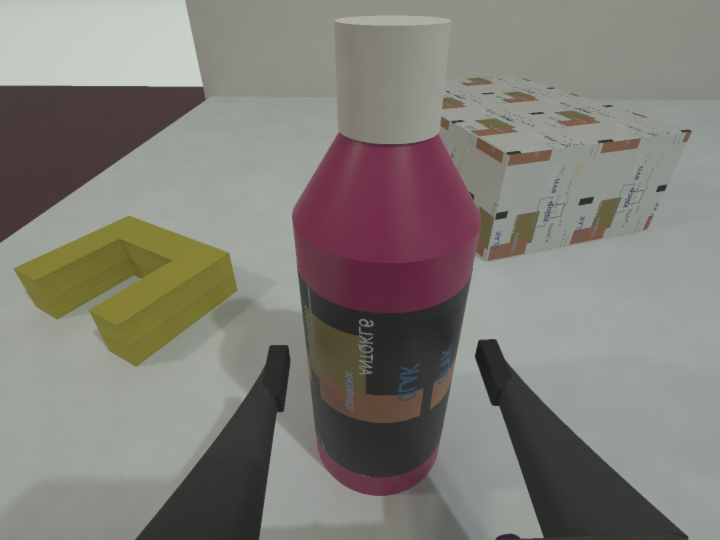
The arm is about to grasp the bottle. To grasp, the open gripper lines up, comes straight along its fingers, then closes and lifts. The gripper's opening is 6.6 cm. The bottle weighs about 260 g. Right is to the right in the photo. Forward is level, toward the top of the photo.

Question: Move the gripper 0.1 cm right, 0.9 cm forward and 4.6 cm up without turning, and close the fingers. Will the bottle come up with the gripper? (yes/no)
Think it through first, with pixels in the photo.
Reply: Open fingertips: [281, 225] and [495, 221]
Their height above the table: 11.7 cm
Way in: clear.
The fingers overlap it by 2.5 cm from their tips.
Width at the pads: 5.6 cm
Once gripped, the pads press on it about 10° from head-on.
Weight: about 260 g
Center of mass: [381, 324]
The pads can hold that.
Answer: yes

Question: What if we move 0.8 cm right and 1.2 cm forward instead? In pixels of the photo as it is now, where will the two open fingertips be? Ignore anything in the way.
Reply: [315, 328] and [488, 324]

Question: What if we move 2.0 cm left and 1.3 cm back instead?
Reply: [222, 382] and [423, 376]

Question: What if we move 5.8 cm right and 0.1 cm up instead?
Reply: [455, 349] and [640, 344]

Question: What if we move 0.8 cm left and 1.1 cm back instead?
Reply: [260, 378] and [459, 372]

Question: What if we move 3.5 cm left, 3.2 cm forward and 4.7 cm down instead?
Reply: [235, 371] and [372, 367]

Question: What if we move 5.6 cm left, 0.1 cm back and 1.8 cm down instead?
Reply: [145, 389] and [321, 383]

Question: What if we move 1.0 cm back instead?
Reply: [285, 376] and [482, 370]

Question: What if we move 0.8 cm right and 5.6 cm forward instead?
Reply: [323, 262] and [465, 259]
